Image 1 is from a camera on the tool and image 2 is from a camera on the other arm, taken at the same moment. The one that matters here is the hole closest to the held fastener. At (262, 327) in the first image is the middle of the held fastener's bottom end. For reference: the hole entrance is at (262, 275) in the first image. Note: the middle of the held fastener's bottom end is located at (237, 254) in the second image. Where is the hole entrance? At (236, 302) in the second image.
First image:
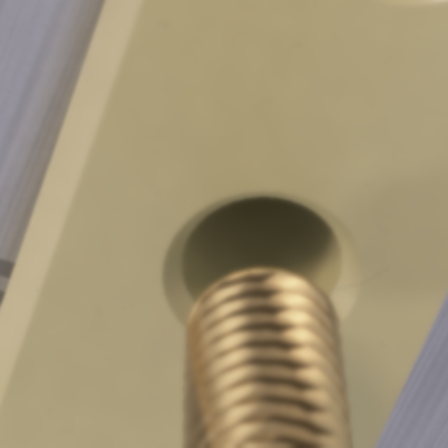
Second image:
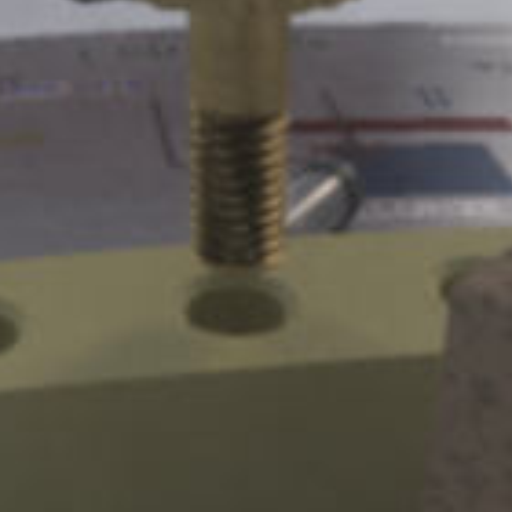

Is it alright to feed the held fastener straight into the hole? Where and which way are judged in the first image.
Yes. It's lined up and straight, so guide it straight in.
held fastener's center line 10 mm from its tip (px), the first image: (265, 394)
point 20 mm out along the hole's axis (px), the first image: (269, 404)
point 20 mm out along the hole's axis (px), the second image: (237, 195)
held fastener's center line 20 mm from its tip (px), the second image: (238, 143)
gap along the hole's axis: 9 mm
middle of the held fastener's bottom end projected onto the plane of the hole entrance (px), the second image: (236, 301)
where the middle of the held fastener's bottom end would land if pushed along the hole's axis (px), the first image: (259, 273)
